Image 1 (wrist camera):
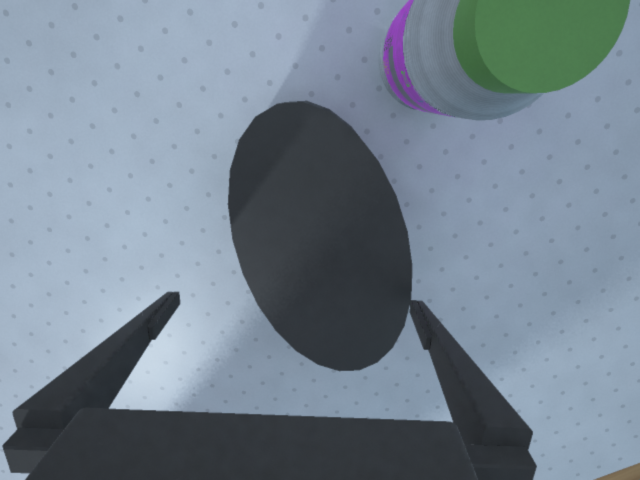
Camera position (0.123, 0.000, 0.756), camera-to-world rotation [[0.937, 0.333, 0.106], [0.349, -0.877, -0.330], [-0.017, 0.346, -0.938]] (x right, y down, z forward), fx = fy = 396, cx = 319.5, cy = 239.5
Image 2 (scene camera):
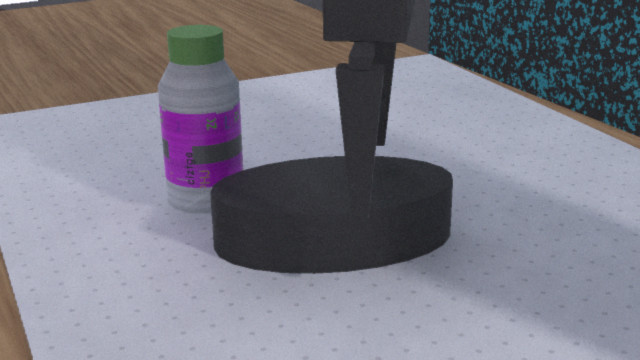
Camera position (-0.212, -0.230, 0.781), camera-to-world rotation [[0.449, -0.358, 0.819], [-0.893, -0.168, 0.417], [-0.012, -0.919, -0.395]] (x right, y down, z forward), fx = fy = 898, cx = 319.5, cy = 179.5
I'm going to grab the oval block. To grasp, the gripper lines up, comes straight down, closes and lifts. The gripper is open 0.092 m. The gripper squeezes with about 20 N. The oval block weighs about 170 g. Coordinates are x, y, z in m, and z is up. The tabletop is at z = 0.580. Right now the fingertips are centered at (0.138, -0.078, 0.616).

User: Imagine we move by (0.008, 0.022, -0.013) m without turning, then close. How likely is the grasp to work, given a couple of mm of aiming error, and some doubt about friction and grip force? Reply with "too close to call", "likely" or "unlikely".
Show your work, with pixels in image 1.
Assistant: Open fingertips: (223, 244) and (444, 251)
Their height above the table: 0.022 m
Way in: clear.
The fingers overlap it by 0.007 m from their tips.
Width at the pads: 0.070 m
Once gripped, the pads press on it about 15° from head-on.
Weight: about 170 g
Center of mass: (323, 240), 0.002 m horizontally from the middle of where it's gripped
The pads can hold that.
Answer: likely

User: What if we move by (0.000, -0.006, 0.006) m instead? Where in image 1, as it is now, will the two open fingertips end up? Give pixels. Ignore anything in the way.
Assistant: (171, 317) and (406, 326)

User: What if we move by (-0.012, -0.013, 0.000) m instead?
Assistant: (143, 314) and (368, 322)
